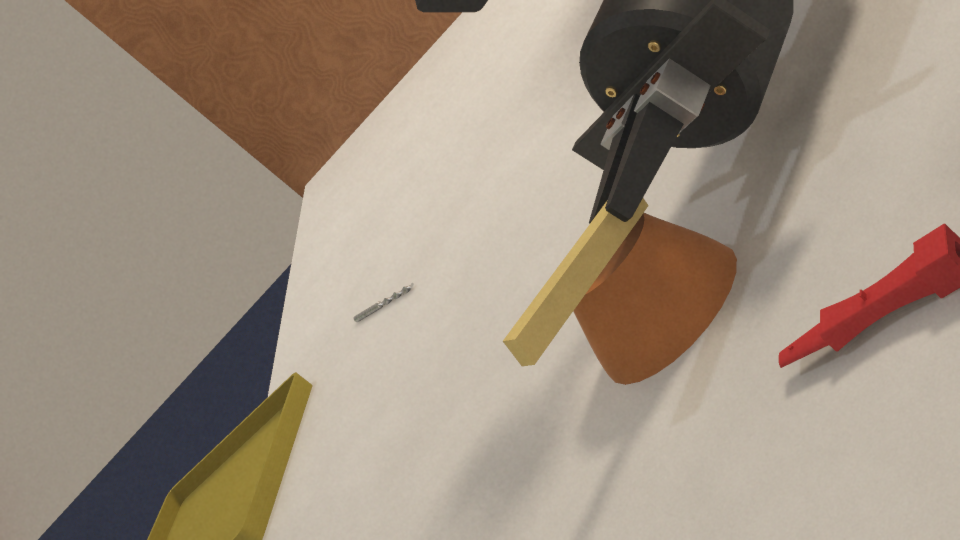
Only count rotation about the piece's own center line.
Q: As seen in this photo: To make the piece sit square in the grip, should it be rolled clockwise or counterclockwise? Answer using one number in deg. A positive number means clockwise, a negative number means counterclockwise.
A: -21
